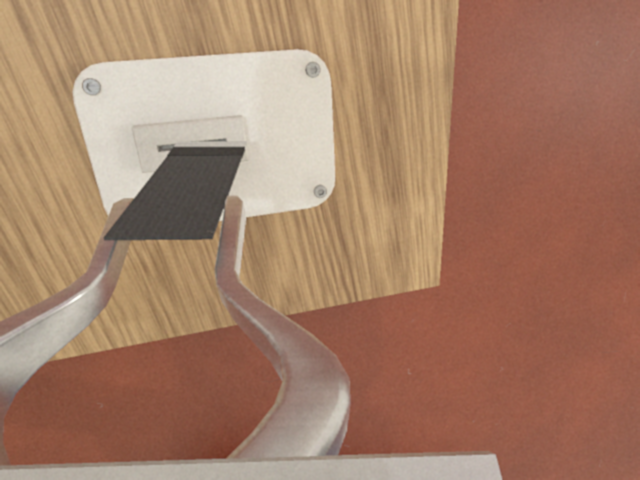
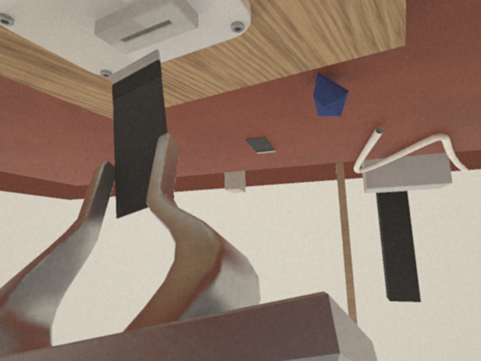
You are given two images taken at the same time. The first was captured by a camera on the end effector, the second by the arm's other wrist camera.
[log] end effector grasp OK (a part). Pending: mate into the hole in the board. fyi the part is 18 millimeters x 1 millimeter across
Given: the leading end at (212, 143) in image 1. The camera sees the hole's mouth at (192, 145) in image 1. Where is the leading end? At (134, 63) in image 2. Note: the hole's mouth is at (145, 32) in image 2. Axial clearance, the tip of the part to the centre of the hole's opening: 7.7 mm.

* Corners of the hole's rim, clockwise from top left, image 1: (156, 145), (226, 138), (227, 144), (157, 152)
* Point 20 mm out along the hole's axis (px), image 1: (191, 161)
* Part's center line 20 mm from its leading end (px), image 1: (195, 173)
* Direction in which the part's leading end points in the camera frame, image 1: [-0.02, -0.53, 0.85]
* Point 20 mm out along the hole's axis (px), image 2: (144, 94)
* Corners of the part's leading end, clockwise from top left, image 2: (111, 74), (157, 48), (159, 50), (113, 76)
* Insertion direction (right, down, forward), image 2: [-0.03, -0.98, 0.18]
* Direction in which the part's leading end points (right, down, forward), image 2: [-0.18, -0.91, 0.38]
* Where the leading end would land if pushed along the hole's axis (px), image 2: (135, 40)
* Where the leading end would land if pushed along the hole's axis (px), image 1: (211, 137)
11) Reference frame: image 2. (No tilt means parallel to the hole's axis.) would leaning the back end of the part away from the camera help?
yes
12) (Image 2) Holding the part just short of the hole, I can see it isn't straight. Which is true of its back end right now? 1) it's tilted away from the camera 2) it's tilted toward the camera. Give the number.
2
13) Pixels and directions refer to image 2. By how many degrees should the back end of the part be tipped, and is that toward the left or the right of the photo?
4°, toward the left.
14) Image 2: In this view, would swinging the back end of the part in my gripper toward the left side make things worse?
No
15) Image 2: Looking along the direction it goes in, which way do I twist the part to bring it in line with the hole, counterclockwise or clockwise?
Twist it 3° counterclockwise.
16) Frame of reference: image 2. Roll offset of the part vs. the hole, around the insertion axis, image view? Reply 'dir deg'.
cw 3
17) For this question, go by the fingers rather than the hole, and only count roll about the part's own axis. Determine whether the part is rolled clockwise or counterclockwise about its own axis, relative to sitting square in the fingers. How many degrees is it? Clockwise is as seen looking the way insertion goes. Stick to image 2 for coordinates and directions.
1 degree clockwise
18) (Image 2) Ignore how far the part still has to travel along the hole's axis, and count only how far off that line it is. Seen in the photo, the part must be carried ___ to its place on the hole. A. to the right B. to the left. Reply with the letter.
A
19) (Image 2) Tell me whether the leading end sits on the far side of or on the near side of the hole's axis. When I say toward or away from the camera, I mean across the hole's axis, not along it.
Far side
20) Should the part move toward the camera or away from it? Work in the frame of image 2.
toward
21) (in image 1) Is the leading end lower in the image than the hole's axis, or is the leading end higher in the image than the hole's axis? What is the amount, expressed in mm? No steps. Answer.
1.8 mm higher
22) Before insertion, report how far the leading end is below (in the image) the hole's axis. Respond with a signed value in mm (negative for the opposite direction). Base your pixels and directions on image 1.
-1.8
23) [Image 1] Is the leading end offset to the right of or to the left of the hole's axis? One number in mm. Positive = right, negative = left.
5.4
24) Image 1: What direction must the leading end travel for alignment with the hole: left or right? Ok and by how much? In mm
5.4 mm left
